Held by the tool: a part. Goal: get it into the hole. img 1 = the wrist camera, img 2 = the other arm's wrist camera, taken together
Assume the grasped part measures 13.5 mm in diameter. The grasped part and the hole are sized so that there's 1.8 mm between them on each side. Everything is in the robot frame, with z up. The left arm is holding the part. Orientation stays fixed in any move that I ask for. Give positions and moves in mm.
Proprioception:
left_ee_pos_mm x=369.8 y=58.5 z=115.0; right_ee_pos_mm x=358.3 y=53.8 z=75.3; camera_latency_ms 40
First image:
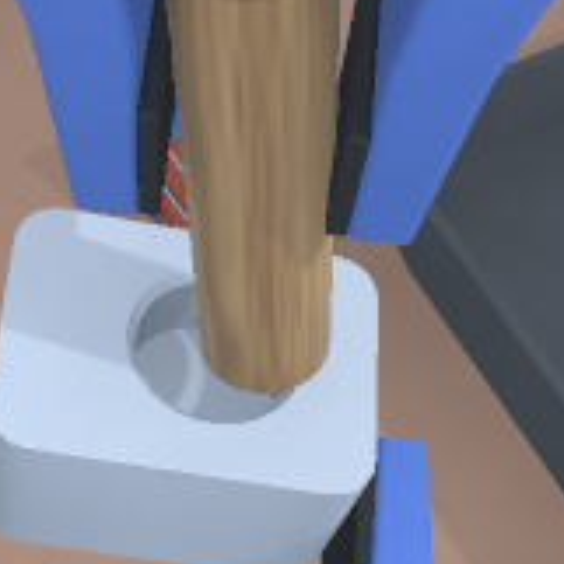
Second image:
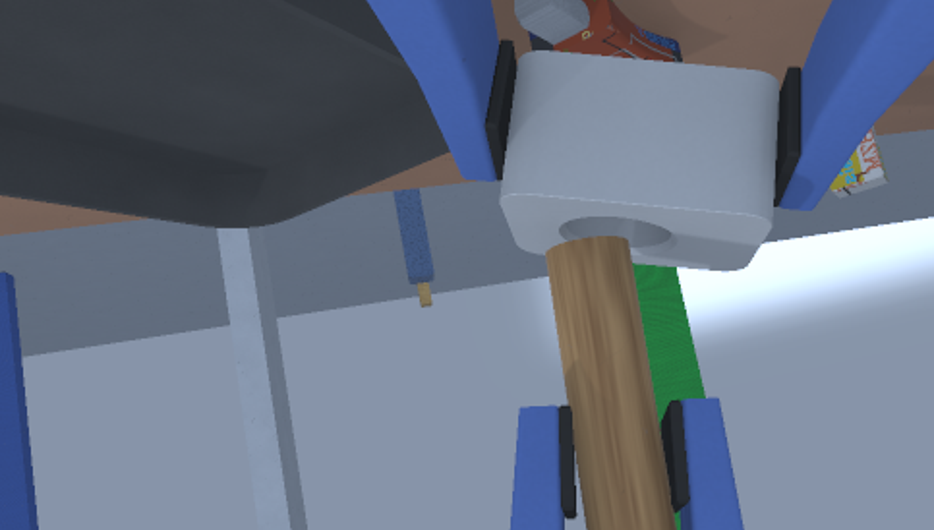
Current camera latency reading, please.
40 ms
